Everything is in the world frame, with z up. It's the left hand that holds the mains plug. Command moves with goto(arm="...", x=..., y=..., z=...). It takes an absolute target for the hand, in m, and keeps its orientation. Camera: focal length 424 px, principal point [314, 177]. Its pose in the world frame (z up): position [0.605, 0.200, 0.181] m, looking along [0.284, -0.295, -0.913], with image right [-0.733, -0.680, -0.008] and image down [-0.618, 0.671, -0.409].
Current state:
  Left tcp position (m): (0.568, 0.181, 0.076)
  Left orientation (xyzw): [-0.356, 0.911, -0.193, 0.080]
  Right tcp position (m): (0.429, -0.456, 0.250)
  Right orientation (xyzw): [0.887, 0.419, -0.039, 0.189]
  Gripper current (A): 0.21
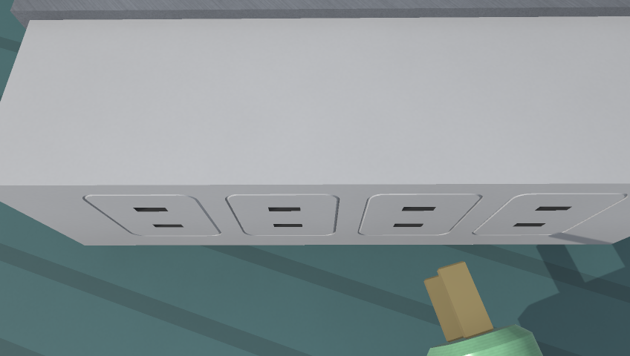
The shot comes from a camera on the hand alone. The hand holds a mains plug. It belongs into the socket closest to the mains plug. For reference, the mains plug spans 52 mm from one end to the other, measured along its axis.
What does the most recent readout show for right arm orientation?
[0.887, 0.419, -0.039, 0.189]

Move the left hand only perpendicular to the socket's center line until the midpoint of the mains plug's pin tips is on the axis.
goto(arm="left", x=0.572, y=0.185, z=0.076)
